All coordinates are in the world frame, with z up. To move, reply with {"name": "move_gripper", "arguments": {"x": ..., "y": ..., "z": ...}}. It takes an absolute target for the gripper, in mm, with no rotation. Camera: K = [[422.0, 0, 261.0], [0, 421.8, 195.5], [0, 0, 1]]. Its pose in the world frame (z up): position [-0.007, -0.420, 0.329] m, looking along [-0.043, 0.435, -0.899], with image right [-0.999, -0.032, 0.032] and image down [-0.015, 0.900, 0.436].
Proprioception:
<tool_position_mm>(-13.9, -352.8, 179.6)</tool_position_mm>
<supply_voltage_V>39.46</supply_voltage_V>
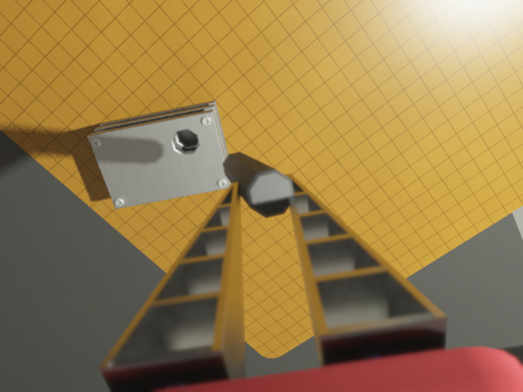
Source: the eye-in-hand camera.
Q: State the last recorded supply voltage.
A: 39.46 V
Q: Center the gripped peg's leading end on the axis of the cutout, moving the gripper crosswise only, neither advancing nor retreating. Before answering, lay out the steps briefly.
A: Now at (-13.9, -352.8, 179.6)
Move by (38.5, 11.8, 0.0)
x: -13.9 + 38.5 = 24.6
y: -352.8 + 11.8 = -341.0
z: 179.6 + 0.0 = 179.6
So: {"name": "move_gripper", "arguments": {"x": 24.6, "y": -341.0, "z": 179.6}}
